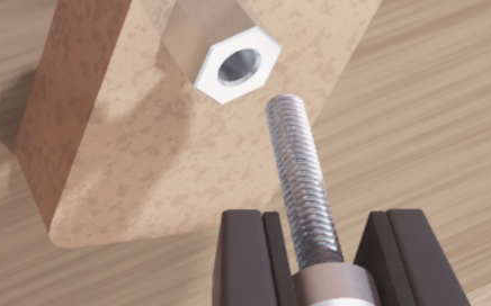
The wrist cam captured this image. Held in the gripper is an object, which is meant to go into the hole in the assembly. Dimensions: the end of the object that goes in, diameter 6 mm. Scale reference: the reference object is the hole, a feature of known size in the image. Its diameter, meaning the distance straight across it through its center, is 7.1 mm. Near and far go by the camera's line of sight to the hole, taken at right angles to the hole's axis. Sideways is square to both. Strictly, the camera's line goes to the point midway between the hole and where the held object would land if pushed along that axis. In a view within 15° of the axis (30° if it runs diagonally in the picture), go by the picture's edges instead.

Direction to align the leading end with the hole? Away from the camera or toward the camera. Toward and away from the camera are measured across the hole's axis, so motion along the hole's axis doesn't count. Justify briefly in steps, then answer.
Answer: Leading end at (283, 106), hole at (239, 67)
Gap along the axis ≈ 12.5 mm
Pushed straight in, it lands at (243, 55)
Its miss has a component of 7.3 px toward the camera
Scale that way ≈ 3.82 px/mm
Offset = 7.3 / 3.82 = 1.9 mm
Answer: Away
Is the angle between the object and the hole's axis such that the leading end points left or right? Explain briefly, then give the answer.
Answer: Leading end at (283, 106)
30 mm back along its center line: (324, 278)
If it were straight, that would be at (407, 264)
The difference has a component of 73.3 px left
At about 8.01 px/mm, that's 73.3 / 8.01 = 9.2 mm
Its tail end leans asin(9.2 / 30) = 18° that way, so its leading end points right
Answer: Right
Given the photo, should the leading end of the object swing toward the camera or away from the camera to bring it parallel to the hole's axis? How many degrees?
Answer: 12 degrees toward
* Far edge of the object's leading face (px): (291, 117)
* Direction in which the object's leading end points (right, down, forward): [-0.01, -0.65, 0.76]
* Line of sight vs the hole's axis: 52 degrees
